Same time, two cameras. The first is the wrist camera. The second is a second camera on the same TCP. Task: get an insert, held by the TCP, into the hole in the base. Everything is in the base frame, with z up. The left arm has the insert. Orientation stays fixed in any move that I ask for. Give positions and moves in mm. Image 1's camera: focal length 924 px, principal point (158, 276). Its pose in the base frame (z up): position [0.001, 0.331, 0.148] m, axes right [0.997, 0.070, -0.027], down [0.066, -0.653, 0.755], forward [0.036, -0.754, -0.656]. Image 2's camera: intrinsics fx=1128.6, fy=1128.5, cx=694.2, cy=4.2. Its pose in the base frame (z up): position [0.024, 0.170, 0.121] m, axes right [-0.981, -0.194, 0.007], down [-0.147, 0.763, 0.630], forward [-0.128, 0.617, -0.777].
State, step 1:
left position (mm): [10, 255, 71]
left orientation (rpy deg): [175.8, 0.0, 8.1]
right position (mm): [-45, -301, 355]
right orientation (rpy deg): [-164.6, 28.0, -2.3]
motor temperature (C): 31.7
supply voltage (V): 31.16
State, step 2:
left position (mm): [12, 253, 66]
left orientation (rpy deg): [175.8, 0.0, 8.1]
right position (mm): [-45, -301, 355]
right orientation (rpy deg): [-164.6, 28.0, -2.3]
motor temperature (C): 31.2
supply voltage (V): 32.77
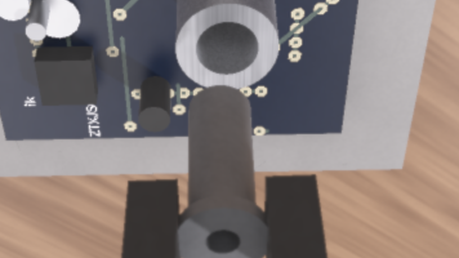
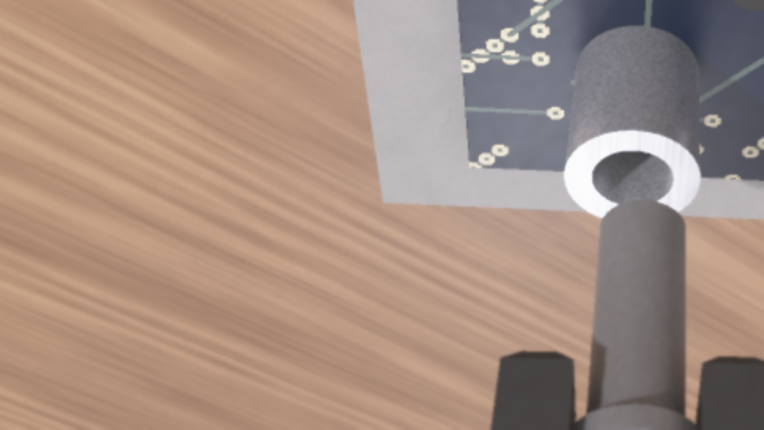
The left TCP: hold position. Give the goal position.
[12, 253, 66]
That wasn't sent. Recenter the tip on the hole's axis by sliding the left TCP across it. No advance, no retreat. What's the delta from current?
[1, 3, 0]
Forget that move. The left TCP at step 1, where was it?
[10, 255, 71]
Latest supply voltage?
32.77 V
